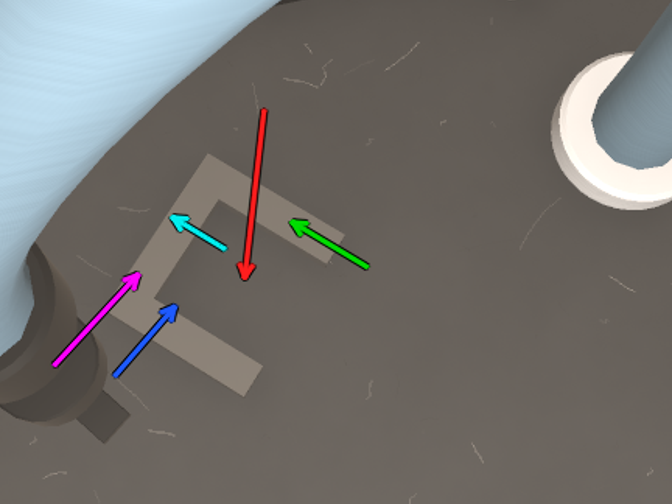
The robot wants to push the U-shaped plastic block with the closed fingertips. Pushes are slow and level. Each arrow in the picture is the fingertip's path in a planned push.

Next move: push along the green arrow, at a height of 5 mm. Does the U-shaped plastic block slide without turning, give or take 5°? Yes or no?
No
